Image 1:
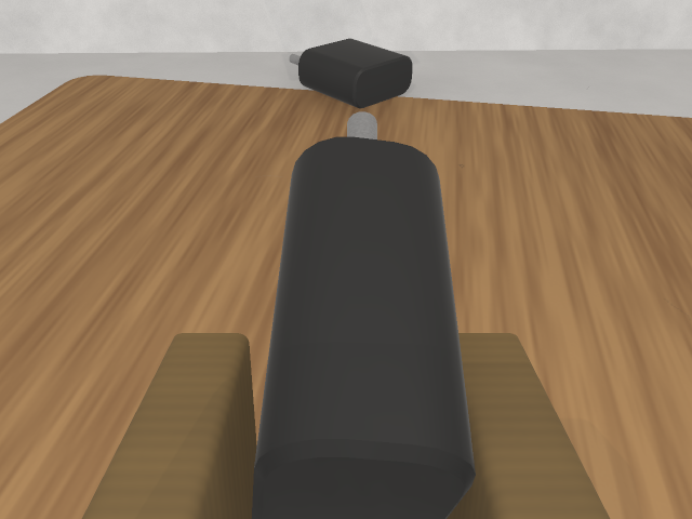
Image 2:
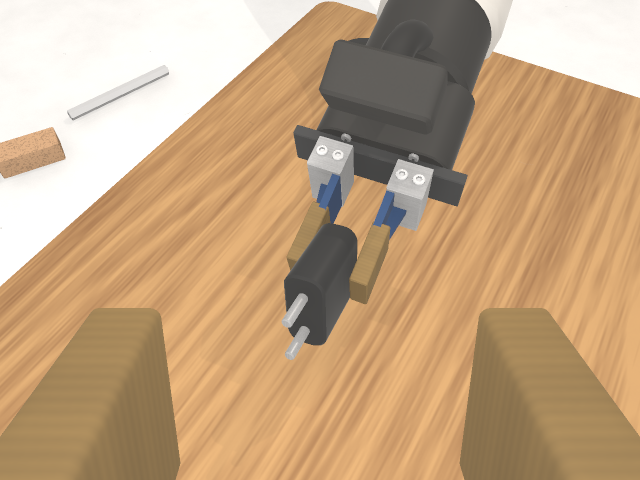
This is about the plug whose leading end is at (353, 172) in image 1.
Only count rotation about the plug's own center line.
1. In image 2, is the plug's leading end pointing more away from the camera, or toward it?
Toward
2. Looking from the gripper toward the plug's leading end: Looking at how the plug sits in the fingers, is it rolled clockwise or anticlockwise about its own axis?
Clockwise
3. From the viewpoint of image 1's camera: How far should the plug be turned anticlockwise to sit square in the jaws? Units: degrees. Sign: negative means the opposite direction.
8
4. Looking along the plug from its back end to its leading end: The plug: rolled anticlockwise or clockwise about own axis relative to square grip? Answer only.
Clockwise
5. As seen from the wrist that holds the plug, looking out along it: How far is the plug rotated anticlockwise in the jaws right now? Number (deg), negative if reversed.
-8
